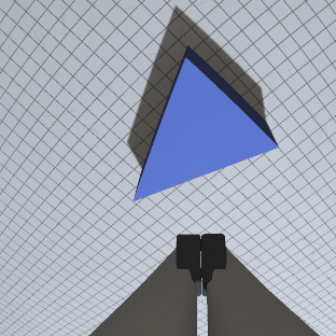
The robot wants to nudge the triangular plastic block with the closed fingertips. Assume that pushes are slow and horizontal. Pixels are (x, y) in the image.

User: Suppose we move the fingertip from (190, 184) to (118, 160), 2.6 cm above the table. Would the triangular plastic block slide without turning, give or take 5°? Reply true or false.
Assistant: false
